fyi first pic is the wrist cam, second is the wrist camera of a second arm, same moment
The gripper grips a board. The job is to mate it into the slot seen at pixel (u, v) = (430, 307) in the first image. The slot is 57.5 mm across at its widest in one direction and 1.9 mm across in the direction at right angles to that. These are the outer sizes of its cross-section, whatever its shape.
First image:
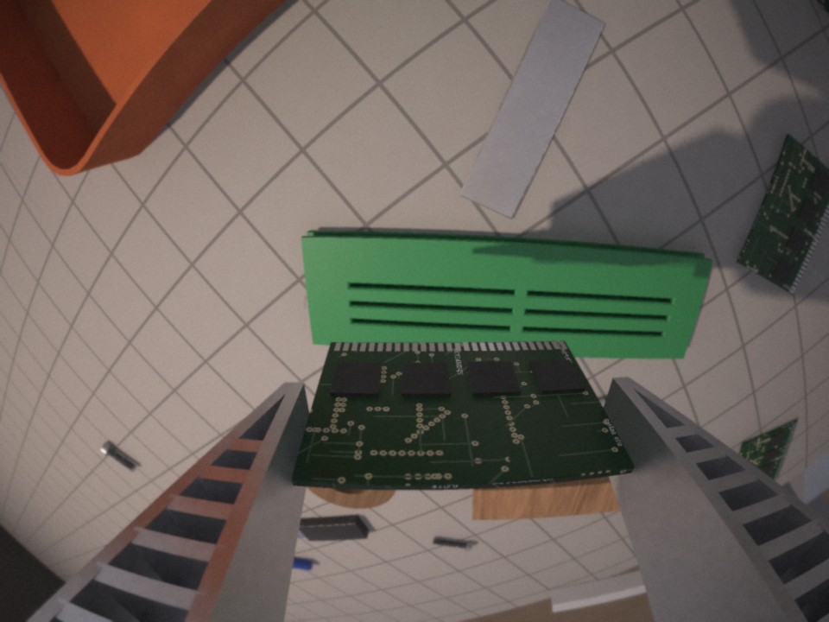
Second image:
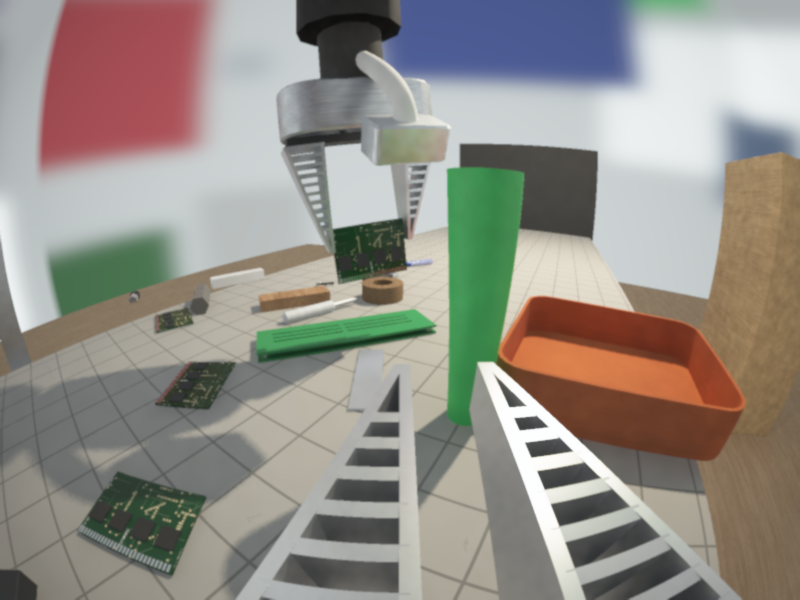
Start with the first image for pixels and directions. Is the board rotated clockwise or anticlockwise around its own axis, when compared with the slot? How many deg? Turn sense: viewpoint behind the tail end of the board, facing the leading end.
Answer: 0°
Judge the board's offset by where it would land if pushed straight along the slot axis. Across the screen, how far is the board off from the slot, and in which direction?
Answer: 6 mm to the right
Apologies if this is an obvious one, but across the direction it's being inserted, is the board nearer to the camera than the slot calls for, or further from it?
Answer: nearer
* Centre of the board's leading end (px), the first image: [450, 344]
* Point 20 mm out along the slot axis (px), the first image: [427, 337]
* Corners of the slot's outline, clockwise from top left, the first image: [351, 301], [511, 309], [511, 313], [351, 306]
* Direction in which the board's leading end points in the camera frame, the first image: [0.00, -0.44, 0.90]
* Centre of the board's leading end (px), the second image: [373, 276]
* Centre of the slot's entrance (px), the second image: [377, 322]
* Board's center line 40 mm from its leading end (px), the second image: [367, 226]
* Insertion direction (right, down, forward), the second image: [-0.01, 0.95, 0.32]
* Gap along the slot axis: 45 mm
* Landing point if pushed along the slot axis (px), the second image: [374, 329]
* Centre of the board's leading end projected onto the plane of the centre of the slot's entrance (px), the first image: [452, 274]
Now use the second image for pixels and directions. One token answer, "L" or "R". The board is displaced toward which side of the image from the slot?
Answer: L
